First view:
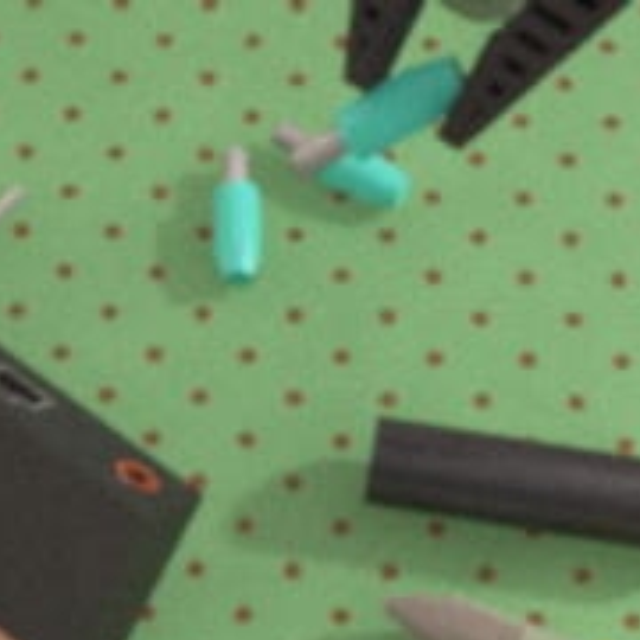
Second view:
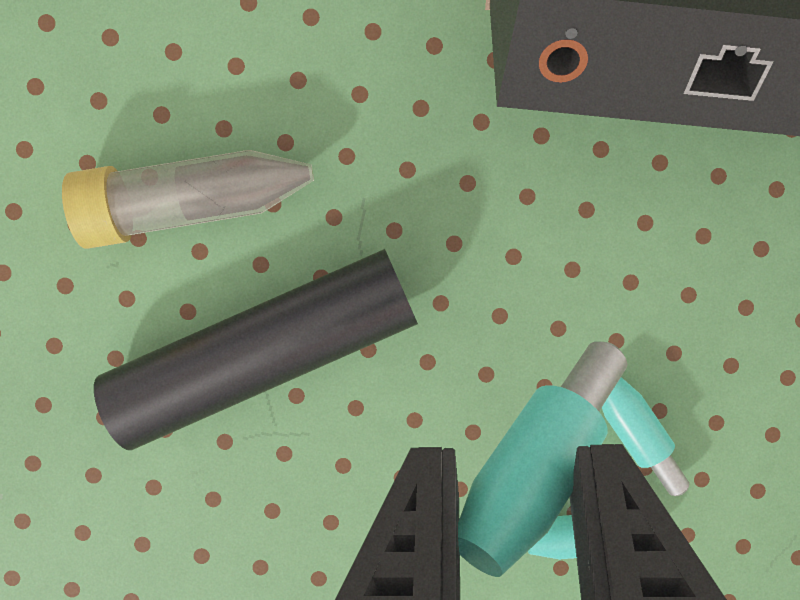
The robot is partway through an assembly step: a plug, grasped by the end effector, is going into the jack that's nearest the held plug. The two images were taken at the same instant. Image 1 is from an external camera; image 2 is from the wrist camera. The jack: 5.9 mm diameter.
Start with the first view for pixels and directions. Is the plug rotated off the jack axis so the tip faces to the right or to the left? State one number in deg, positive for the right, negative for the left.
-33
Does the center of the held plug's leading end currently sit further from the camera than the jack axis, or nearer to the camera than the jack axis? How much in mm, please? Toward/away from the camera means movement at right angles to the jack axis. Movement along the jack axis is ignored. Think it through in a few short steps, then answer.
The first view: tip at (295, 166), jack at (137, 475)
The second view: tip at (609, 352), jack at (563, 61)
Let g be the gap along the axis, d the offset away from the first view's camera, and s the offset to the right in the first view
s ≈ 0.5 mm
In the first view it looks 59.7 mm out along the axis: 0.91 g + 0.41 d = 59.7
In the second view it looks 36.7 mm out along the axis: 0.55 g + 0.84 d - 0.03 s = 36.7
Solving: g = 65.1 mm, d = 1.1 mm
Answer: 1.1 mm further
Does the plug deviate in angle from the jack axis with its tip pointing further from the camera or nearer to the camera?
Further
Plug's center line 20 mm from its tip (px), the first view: (395, 110)
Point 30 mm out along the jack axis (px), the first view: (205, 340)
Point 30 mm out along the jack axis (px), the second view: (581, 168)
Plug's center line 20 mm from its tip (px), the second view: (533, 470)
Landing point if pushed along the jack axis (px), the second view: (561, 68)
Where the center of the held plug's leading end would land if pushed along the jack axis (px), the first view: (141, 474)
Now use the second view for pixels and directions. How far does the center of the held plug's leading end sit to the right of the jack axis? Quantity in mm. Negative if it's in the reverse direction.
-0.5
